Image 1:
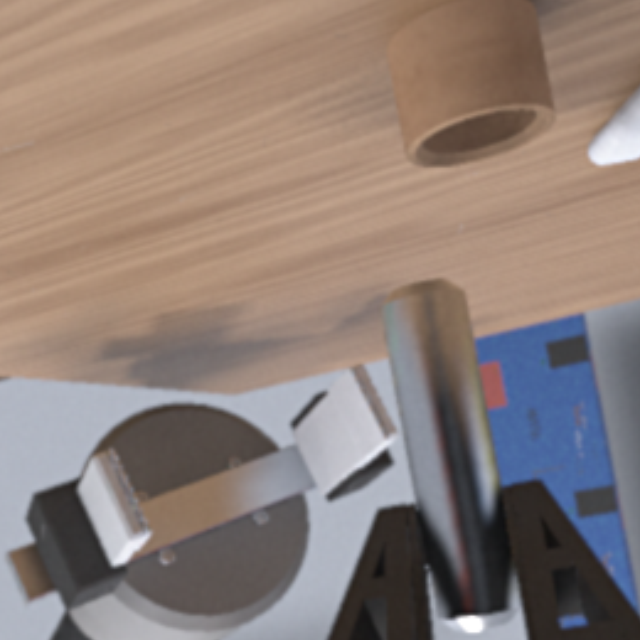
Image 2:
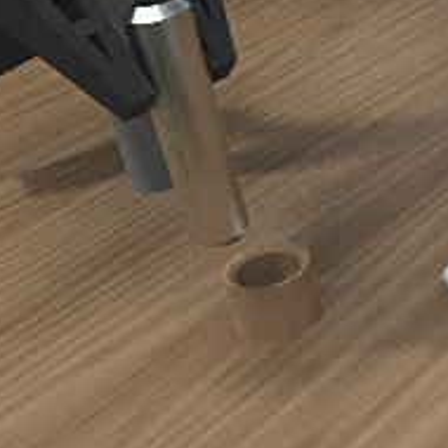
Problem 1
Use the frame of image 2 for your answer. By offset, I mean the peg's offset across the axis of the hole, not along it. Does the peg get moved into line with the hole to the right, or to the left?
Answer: right

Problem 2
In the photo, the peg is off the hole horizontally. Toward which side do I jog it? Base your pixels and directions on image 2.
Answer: The right side

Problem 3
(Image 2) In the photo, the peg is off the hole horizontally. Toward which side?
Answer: The left side

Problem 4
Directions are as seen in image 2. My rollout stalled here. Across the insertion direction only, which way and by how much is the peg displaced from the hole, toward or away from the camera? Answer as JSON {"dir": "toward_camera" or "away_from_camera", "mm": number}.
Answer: {"dir": "toward_camera", "mm": 11.6}

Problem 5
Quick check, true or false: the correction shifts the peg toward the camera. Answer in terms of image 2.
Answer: False

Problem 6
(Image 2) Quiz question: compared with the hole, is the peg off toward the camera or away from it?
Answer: Toward it
